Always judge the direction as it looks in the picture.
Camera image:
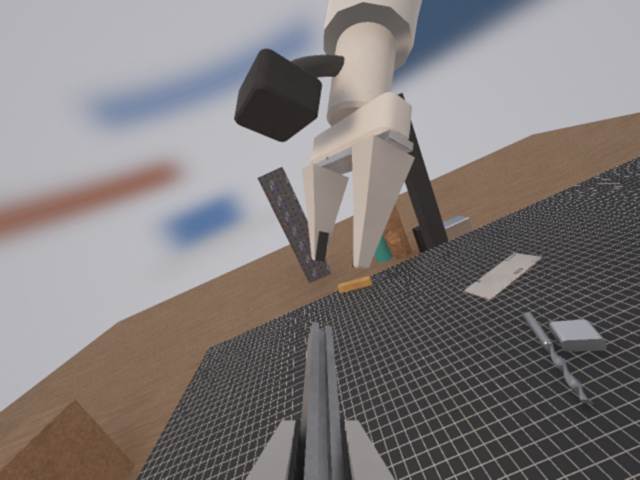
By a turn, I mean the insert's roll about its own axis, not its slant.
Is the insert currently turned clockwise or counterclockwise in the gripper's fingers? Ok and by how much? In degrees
clockwise, 15 degrees
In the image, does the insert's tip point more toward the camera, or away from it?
away
